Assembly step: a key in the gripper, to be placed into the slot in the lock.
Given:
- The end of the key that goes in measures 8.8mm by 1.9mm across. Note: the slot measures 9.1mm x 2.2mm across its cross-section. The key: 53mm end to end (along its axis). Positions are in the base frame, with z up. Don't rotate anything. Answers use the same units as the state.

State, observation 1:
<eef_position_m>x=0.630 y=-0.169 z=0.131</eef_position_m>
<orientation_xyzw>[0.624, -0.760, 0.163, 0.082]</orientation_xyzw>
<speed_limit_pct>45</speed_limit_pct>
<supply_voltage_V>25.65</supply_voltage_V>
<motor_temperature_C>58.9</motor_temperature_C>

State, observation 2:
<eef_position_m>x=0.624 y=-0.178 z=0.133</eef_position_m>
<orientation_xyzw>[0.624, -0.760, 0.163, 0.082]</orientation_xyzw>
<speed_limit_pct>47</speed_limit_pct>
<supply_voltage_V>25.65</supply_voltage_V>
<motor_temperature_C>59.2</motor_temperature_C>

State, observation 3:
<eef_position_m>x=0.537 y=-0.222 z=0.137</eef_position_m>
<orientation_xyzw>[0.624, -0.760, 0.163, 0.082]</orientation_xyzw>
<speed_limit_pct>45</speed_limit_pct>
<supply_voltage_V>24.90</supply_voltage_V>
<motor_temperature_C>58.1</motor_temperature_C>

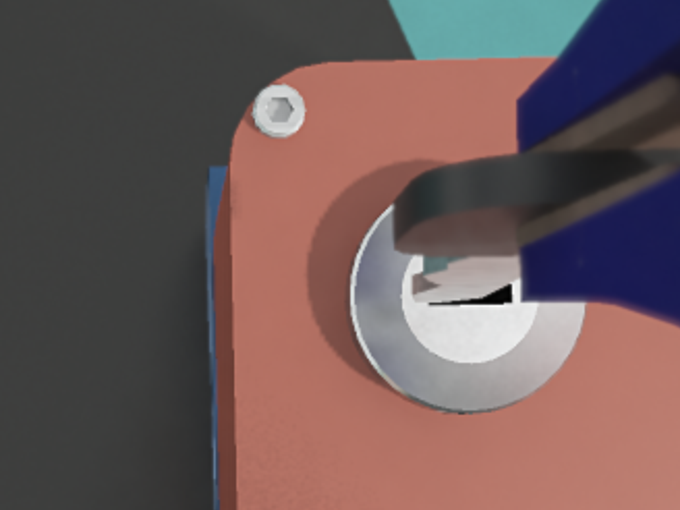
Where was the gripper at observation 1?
x=0.630 y=-0.169 z=0.131
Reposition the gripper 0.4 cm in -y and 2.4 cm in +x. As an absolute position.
x=0.561 y=-0.226 z=0.137
